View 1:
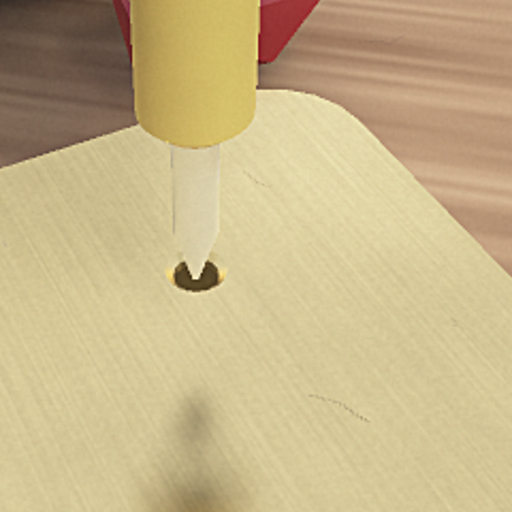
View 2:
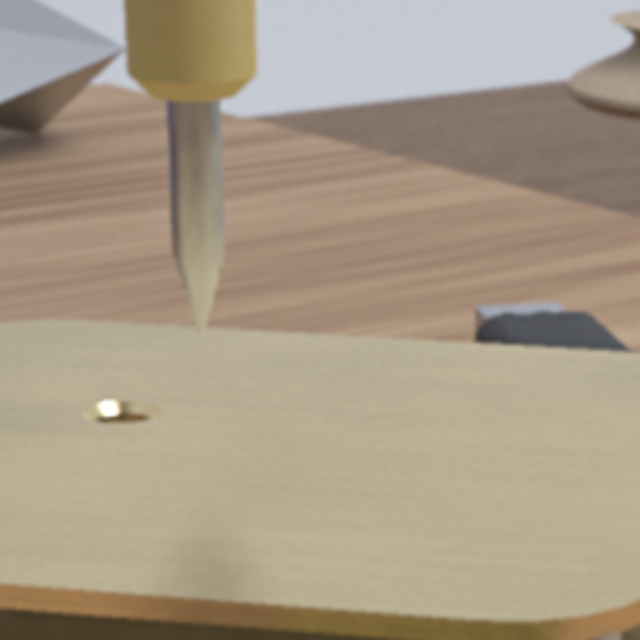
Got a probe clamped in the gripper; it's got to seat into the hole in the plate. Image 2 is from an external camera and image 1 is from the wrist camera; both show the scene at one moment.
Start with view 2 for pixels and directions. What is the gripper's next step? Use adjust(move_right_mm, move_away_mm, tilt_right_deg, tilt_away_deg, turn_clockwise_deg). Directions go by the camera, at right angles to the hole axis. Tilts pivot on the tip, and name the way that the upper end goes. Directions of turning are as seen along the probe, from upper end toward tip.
adjust(-8.1, 8.2, 0, 0, 0)
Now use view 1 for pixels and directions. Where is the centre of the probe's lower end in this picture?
(195, 277)
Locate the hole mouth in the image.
(196, 269)
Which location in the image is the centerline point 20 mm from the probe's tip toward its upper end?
(195, 143)
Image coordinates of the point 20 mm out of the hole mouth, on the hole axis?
(195, 149)
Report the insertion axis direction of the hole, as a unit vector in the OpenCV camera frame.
[0.05, 0.71, 0.70]
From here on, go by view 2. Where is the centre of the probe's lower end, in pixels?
(201, 330)
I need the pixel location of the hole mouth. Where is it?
(122, 412)
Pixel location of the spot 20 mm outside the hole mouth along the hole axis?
(112, 216)
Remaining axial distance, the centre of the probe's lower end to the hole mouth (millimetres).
10.5 mm
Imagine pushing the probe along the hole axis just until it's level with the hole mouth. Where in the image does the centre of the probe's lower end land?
(205, 433)
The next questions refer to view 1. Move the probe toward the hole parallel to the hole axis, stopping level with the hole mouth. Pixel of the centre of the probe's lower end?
(195, 337)
